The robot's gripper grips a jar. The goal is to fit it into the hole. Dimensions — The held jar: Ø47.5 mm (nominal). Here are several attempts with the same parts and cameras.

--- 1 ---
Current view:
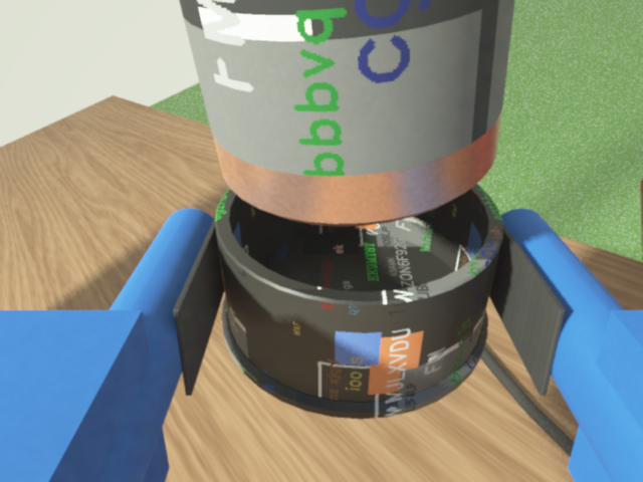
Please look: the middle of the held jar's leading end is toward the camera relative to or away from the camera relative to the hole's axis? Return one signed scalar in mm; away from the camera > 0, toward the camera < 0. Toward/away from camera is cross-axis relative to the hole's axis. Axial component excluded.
-3.8

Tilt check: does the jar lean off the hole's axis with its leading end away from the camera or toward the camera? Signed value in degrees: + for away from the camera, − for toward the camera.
3

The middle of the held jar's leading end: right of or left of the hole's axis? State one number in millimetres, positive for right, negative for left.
-0.7

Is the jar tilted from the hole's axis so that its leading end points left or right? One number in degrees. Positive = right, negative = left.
5

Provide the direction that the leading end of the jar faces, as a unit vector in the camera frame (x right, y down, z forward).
[0.10, 0.78, 0.61]

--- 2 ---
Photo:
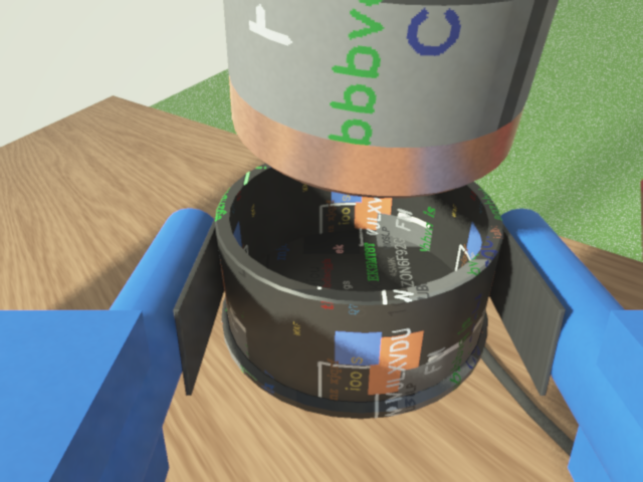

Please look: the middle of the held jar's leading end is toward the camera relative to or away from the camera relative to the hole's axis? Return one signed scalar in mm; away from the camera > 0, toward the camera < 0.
-2.0

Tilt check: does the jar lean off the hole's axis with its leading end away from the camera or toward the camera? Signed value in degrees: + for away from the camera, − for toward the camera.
6

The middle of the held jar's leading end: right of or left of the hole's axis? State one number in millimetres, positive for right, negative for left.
1.7

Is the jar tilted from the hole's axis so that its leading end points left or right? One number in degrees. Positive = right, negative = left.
-3

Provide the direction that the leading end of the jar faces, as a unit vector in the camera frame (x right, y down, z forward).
[-0.04, 0.75, 0.66]

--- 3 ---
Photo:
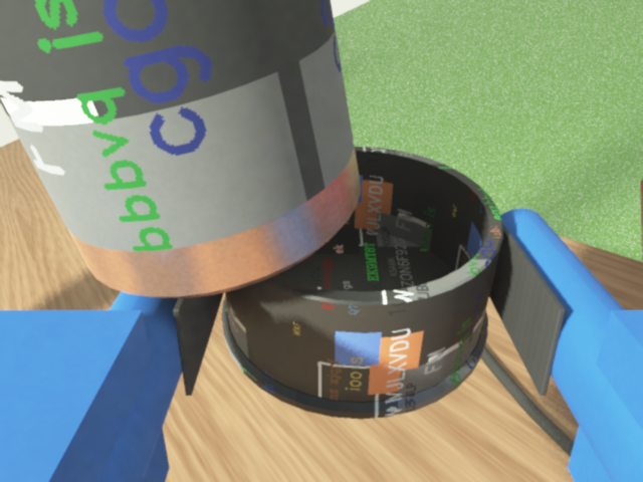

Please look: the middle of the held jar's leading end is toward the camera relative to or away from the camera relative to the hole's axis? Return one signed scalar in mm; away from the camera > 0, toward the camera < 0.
-9.9

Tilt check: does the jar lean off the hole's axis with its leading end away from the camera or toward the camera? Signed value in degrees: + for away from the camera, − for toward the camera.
-2

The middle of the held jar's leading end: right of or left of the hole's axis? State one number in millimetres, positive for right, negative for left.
-24.2

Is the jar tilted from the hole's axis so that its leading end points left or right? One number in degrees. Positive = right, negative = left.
10

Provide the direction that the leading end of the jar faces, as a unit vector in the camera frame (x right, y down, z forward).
[0.18, 0.82, 0.54]

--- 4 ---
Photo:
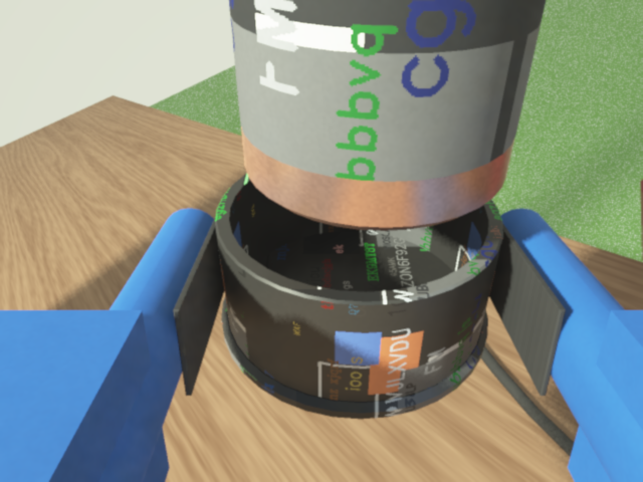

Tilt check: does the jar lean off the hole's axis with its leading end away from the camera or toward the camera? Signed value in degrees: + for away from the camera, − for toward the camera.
0

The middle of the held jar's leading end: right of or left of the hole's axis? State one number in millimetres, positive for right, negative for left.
2.6

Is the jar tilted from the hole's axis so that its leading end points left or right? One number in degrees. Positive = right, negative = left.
0

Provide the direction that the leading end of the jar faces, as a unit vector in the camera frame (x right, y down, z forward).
[0.00, 0.82, 0.58]

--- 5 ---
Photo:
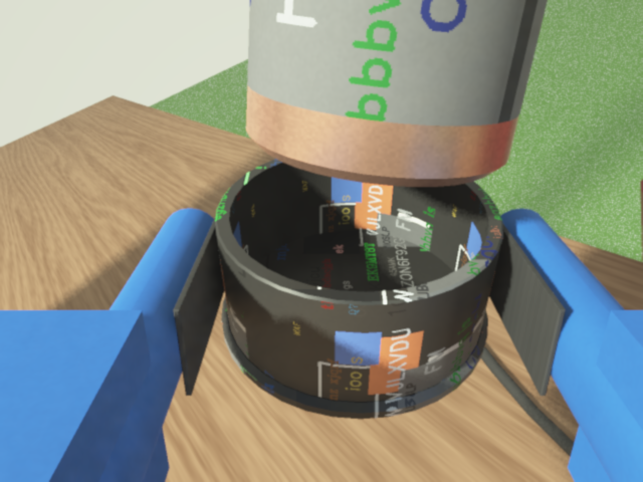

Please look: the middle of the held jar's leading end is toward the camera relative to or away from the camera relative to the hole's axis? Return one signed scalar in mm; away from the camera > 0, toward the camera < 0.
1.5

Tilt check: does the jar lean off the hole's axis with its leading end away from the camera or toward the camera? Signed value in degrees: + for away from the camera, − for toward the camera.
-11

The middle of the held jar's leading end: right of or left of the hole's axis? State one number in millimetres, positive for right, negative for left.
2.7

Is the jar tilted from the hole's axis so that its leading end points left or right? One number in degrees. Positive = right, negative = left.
-4

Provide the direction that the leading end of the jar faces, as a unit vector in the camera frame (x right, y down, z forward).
[-0.09, 0.90, 0.42]

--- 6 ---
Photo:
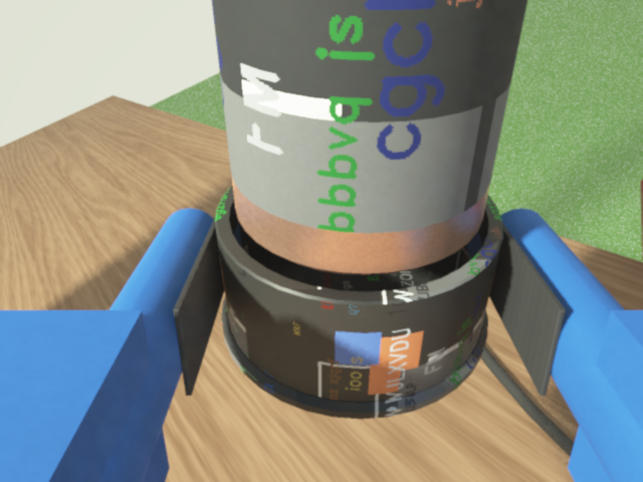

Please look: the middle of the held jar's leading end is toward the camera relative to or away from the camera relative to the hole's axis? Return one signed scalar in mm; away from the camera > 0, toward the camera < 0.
0.0

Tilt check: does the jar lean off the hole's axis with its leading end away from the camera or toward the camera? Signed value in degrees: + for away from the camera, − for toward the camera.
0

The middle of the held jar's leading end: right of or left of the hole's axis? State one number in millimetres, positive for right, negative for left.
0.0

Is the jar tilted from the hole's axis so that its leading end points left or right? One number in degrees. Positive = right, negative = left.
0

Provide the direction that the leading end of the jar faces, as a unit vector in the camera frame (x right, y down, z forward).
[0.00, 0.82, 0.58]

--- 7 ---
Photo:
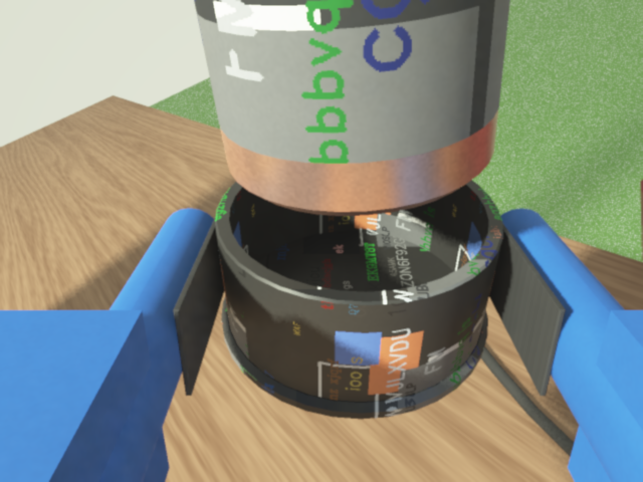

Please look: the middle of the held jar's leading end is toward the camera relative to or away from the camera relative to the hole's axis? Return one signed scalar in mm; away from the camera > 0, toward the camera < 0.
-0.6

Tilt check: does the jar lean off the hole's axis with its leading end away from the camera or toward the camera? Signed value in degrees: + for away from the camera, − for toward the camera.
-1

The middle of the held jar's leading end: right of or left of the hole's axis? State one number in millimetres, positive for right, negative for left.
-0.3

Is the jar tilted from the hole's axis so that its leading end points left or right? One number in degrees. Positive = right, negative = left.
5

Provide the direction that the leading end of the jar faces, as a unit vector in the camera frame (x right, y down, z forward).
[0.08, 0.82, 0.56]

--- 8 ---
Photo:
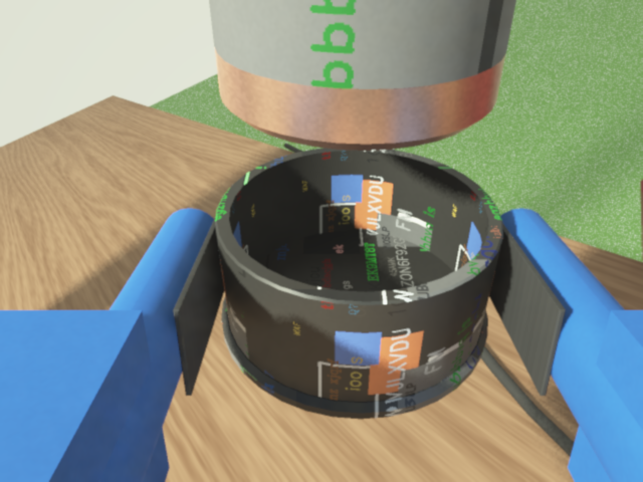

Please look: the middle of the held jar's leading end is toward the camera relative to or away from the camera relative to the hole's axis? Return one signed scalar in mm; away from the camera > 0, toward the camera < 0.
2.2

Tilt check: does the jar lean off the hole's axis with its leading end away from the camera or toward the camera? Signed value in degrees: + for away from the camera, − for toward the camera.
0

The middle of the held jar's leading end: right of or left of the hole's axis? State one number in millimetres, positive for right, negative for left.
-1.0

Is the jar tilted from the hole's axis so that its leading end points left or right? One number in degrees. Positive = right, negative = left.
0

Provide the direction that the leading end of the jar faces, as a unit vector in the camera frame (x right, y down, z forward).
[0.00, 0.82, 0.58]
